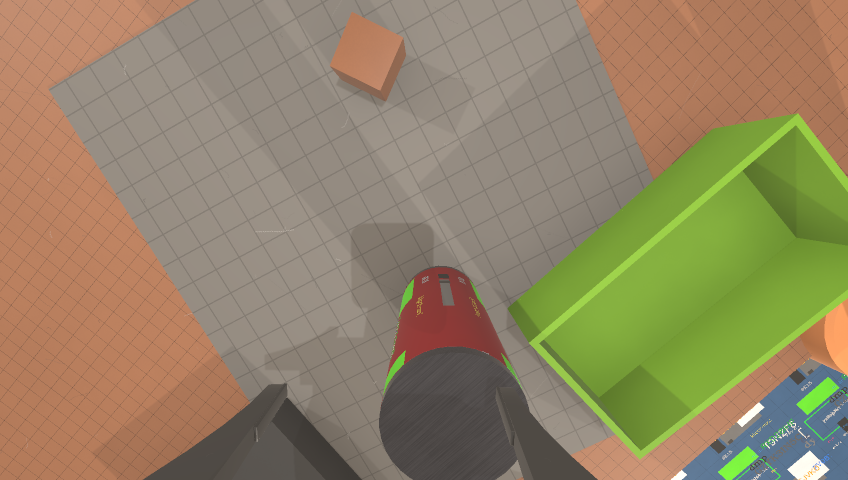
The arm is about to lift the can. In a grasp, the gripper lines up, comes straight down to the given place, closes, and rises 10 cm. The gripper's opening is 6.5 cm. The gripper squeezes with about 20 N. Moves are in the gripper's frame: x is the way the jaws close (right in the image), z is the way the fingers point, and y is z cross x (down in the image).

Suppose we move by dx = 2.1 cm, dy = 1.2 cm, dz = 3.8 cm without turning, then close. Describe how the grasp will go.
It's held firmly, and lifts cleanly.
